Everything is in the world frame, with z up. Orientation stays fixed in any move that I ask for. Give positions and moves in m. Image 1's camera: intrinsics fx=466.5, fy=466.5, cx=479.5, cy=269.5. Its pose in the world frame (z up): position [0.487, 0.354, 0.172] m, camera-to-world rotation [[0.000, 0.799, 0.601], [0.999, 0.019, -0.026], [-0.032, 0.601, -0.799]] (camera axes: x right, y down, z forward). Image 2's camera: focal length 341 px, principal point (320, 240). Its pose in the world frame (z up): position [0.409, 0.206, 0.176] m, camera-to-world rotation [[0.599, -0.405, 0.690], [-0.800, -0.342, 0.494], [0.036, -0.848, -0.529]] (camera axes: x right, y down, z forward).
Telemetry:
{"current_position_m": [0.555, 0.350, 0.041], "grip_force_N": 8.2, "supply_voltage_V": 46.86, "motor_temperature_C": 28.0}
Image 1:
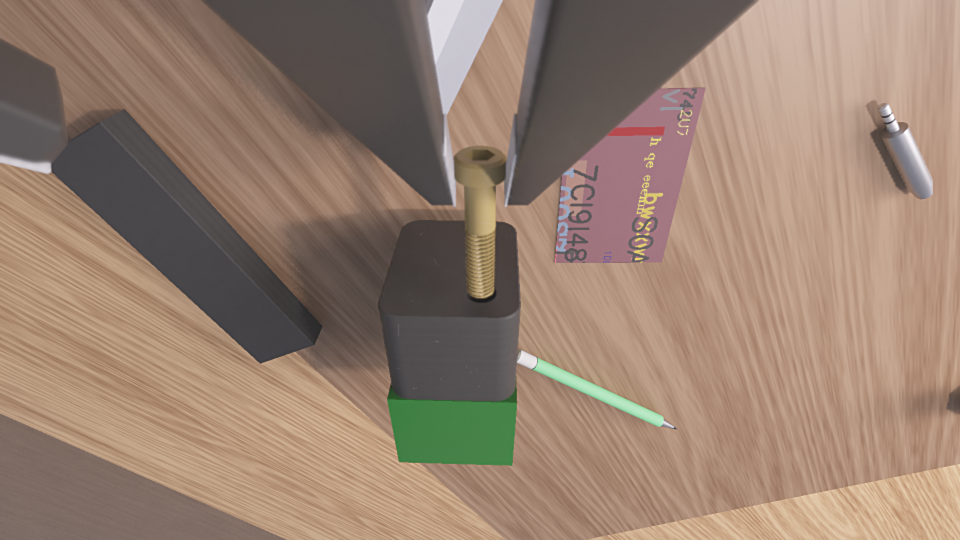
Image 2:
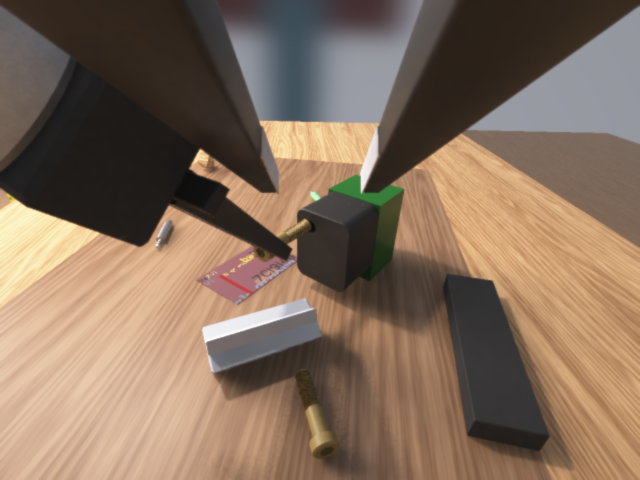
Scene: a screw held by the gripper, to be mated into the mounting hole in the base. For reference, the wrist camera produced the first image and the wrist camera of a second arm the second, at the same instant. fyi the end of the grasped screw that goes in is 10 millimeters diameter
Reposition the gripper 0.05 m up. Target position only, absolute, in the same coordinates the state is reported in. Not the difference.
[0.555, 0.350, 0.091]
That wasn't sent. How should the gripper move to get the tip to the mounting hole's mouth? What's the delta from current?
[0.005, 0.000, -0.004]
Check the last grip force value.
8.2 N
